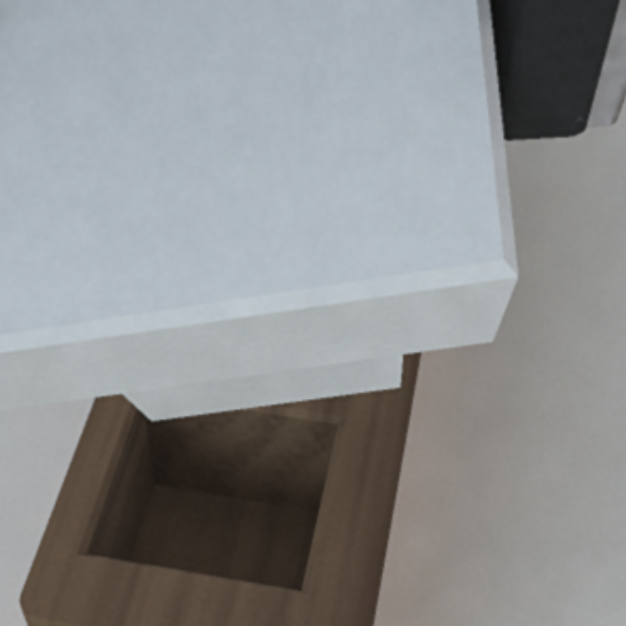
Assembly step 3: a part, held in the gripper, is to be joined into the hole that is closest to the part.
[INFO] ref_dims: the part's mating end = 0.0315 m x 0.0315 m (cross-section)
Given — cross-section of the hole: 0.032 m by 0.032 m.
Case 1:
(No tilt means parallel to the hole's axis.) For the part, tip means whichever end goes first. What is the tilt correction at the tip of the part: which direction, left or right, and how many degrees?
Left, 8°
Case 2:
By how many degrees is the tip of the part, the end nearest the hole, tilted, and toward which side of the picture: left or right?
8° to the right
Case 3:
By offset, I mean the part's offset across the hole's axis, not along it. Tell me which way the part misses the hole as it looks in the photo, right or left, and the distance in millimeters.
Right, 6.8 millimeters
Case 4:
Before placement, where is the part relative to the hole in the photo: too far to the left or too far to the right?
It's too far to the right.
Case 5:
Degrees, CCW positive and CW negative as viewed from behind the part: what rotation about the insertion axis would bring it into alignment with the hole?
-16°
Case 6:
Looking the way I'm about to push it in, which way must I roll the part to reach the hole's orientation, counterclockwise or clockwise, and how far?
Clockwise, 16°.
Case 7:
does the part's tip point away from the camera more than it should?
yes
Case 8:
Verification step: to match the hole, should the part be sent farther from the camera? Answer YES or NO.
NO
